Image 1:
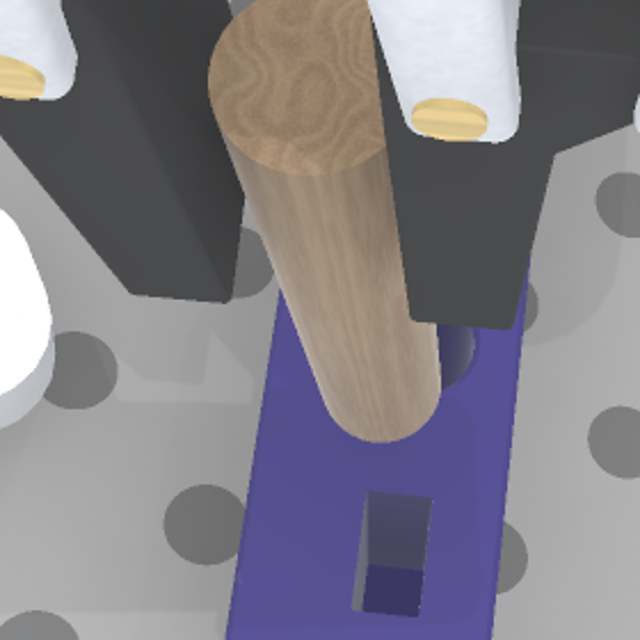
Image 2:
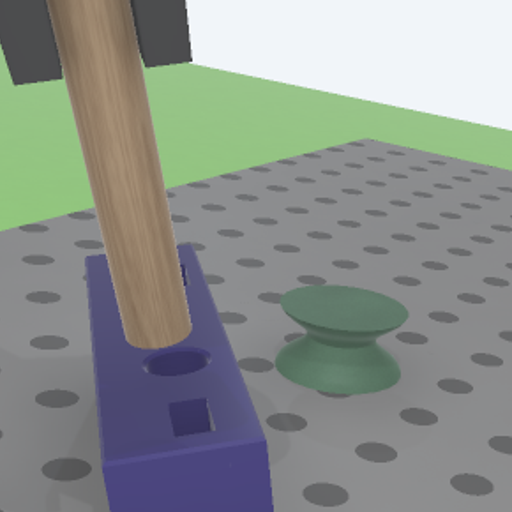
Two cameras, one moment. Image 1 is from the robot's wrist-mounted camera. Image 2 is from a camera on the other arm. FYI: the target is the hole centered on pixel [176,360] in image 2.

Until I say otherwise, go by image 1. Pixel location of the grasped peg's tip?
(381, 384)

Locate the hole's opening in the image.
(419, 339)

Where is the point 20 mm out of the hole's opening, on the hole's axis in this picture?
(423, 279)

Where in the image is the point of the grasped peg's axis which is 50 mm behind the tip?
(350, 250)

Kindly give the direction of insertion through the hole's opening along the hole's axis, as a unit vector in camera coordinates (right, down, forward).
[-0.10, 0.29, 0.95]

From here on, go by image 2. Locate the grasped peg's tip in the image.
(158, 331)

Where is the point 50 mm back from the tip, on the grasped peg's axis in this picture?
(116, 134)

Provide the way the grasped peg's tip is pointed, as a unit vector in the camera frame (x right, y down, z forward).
[0.04, 0.81, 0.59]

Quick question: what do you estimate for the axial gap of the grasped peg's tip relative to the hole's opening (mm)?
14.8 mm

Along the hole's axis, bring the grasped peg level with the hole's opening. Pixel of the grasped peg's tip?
(166, 385)

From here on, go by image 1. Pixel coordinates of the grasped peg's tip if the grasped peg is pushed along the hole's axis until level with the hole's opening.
(381, 423)

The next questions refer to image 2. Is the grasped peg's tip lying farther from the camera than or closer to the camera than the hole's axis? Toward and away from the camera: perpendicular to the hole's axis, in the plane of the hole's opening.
Closer

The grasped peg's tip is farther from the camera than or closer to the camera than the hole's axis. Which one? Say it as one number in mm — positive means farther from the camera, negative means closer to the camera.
-14.0

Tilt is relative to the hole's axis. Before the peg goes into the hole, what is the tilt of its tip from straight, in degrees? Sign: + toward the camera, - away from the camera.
-7°

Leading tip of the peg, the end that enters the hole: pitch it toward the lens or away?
Toward the lens
